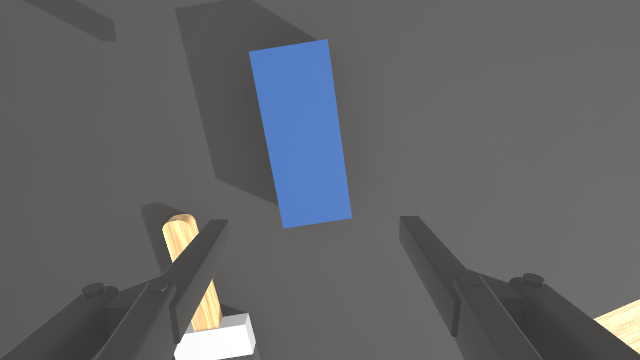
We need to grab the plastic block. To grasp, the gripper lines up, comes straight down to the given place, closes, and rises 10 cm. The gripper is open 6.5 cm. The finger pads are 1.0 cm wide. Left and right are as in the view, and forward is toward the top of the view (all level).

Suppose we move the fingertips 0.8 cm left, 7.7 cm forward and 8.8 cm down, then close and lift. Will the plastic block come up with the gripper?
No.
